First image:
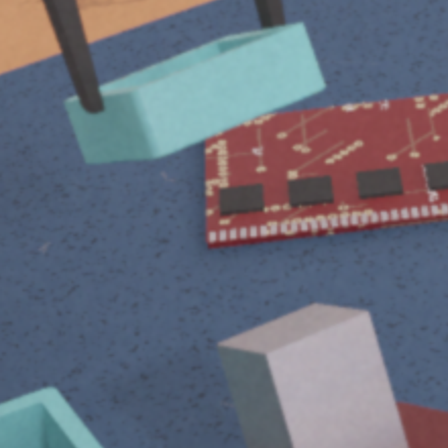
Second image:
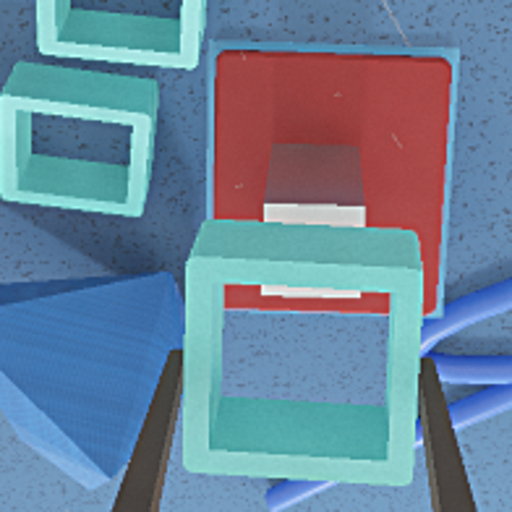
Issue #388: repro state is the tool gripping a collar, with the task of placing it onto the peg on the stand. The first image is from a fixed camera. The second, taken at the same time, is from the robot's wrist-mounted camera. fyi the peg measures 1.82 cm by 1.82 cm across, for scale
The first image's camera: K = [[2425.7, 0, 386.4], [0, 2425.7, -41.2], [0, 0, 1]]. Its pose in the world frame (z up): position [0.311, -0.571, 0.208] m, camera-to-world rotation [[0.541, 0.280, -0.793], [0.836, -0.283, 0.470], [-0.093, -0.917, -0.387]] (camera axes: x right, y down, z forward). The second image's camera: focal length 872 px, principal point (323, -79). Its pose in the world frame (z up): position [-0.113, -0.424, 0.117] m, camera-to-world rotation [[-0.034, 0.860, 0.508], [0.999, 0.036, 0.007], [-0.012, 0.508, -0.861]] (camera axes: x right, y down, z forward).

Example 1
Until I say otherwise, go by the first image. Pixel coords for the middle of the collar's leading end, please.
(204, 127)
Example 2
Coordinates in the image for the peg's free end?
(291, 328)
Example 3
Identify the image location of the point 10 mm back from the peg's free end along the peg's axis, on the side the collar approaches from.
(273, 267)
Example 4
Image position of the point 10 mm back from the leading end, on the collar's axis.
(183, 67)
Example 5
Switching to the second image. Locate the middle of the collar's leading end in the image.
(305, 324)
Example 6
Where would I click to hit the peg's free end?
(312, 251)
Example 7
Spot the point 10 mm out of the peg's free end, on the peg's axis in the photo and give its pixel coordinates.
(311, 283)
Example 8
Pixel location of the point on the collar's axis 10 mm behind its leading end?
(301, 369)
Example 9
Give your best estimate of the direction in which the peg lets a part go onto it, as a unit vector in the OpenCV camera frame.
[0.00, -0.18, 0.98]
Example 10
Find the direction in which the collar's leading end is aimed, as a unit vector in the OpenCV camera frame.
[0.04, -0.13, 0.99]
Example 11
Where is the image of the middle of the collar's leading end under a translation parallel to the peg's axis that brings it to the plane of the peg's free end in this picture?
(309, 209)
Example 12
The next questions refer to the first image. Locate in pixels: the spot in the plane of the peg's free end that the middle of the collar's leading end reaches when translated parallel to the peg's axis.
(263, 326)
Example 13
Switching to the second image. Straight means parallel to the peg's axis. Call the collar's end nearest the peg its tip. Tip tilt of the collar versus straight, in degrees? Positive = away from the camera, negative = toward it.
+3°
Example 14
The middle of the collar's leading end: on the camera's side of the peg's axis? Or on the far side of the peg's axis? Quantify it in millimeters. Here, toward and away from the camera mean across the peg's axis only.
8 mm to the camera's side
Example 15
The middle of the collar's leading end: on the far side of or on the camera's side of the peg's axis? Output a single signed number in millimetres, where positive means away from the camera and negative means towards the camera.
-8
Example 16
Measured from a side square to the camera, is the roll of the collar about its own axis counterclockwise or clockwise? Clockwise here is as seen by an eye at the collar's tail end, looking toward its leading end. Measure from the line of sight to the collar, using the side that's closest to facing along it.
Counterclockwise
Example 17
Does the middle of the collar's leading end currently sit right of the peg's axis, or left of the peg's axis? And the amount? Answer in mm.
1 mm left
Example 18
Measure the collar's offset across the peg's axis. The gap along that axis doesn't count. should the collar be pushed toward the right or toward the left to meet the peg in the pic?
toward the right
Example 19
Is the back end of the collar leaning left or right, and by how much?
Left, 2°
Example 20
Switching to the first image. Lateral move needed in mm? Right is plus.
4 mm
